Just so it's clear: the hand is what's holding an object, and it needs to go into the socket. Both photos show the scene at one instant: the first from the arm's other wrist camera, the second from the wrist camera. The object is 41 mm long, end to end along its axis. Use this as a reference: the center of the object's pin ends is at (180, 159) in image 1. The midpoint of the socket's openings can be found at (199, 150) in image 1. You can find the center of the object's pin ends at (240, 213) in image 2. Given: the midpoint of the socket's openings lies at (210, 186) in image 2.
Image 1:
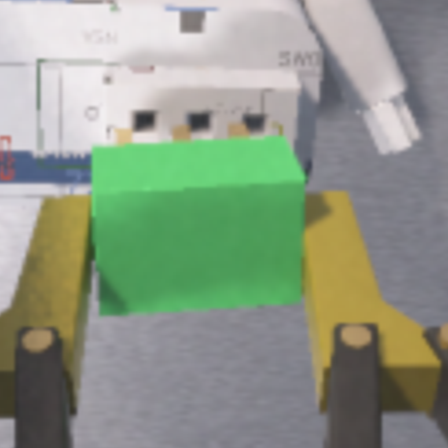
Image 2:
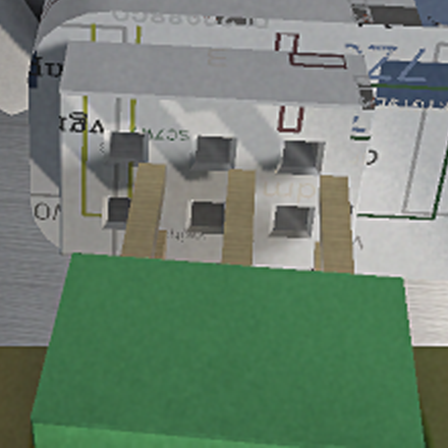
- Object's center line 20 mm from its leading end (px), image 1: (189, 199)
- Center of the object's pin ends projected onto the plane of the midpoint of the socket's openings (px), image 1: (180, 150)
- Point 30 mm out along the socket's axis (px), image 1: (202, 211)
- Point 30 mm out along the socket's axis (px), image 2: (213, 377)
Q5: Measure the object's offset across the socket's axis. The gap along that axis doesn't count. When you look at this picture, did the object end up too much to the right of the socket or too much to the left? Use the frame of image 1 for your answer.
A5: left
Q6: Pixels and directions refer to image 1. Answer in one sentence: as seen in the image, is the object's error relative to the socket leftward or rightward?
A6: Its error is leftward.
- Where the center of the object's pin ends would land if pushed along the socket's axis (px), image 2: (239, 187)
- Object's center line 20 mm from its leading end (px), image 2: (233, 339)
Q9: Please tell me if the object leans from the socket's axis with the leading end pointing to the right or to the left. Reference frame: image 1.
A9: Left
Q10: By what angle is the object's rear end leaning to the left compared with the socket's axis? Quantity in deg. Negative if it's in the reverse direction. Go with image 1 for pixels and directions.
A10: -5
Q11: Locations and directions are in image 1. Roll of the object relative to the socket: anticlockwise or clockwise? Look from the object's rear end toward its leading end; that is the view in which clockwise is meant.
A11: Anticlockwise
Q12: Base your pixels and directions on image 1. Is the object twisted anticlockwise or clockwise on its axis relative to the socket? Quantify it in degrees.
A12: 3 degrees anticlockwise
